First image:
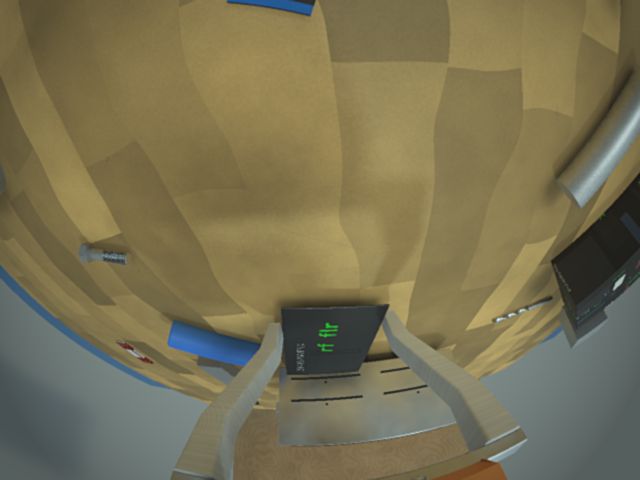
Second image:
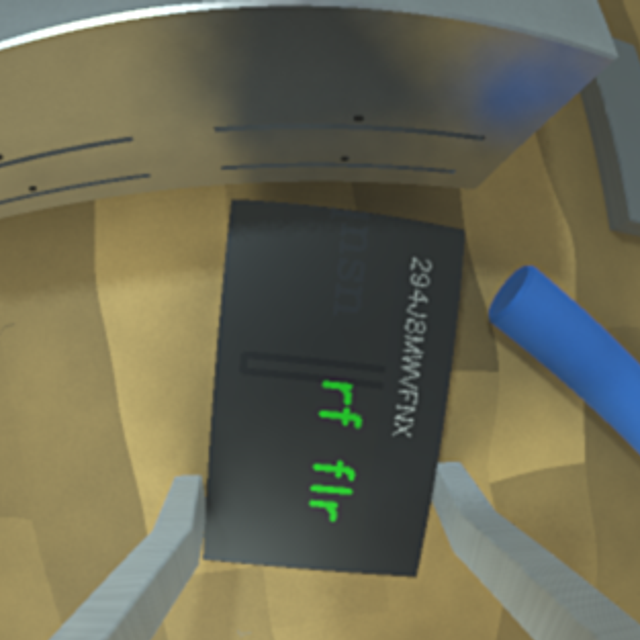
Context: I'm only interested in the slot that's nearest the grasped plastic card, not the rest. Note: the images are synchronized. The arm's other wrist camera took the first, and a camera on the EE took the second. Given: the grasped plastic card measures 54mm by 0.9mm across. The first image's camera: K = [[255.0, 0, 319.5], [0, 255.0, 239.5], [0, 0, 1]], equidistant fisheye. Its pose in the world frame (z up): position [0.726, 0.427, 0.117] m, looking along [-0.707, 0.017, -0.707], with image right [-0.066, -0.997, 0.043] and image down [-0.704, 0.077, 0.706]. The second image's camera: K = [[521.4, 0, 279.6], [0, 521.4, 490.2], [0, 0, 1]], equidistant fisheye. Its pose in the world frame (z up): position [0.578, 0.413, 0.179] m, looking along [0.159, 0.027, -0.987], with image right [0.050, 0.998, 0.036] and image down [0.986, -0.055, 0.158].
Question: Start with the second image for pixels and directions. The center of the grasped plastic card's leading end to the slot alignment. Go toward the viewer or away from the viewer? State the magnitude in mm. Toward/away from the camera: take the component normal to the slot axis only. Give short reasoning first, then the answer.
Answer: The second image: leading end at (351, 210), slot at (342, 165)
The first image: leading end at (323, 373), slot at (325, 377)
Let g be the gap along the axis, d the offset away from the second image's camera, and s the offset to the right in the second image
s ≈ 1.1 mm
In the second image it looks 10.7 mm out along the axis: 0.9 g + 0.44 d = 10.7
In the first image it looks 3.4 mm out along the axis: 0.24 g + 0.97 d - 0.05 s = 3.4
Solving: g = 11.5 mm, d = 0.7 mm
=> 0.7 mm toward
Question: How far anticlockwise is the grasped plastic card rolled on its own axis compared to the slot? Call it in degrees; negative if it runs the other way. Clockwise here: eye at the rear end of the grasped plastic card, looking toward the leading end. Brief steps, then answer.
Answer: Across its leading end, its midline runs from (237, 199) to (459, 228)
Matched to the slot, that would run from (237, 198) to (458, 229)
So it's rolled about 2° anticlockwise
=> 2
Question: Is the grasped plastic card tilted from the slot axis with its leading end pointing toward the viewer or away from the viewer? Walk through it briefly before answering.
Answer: If it were straight, the grasped plastic card would be seen about 69° from end-on
It's seen about 74° from end-on
Its rear end leans 74 - 69 = 5° away from the viewer, so its leading end points toward the viewer
=> Toward
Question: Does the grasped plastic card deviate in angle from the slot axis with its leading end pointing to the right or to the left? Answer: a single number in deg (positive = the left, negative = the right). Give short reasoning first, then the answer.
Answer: Leading end at (351, 210)
50 mm back along its center line: (329, 425)
If it were straight, that would be at (364, 428)
The difference has a component of 35.7 px to the left
At about 4.46 px/mm, that's 35.7 / 4.46 = 8.0 mm
Its rear end leans asin(8.0 / 50) = 9° that way, so its leading end points to the right
=> -9
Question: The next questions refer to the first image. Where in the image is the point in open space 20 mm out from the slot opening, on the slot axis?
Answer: (324, 371)
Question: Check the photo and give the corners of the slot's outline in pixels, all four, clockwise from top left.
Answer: (291, 377), (359, 373), (360, 375), (291, 380)
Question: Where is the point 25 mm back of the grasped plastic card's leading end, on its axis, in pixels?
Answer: (326, 360)
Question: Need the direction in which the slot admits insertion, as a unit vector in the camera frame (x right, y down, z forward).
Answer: [0.07, 0.70, 0.71]
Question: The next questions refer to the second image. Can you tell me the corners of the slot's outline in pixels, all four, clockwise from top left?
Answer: (221, 166), (455, 170), (452, 173), (222, 170)
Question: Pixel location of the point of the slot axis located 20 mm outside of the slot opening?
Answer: (348, 243)
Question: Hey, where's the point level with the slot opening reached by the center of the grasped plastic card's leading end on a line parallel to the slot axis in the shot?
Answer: (347, 165)
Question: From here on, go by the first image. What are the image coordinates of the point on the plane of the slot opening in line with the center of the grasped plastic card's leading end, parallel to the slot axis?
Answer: (323, 377)
